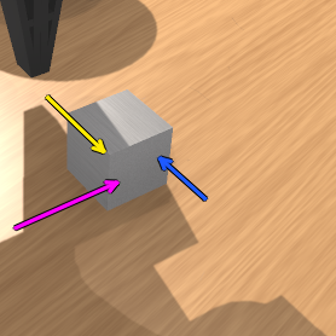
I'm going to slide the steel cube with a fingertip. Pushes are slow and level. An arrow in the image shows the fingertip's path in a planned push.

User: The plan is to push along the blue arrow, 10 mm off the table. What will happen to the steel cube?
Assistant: It slides, and turns counterclockwise by about 15° (seen from above).
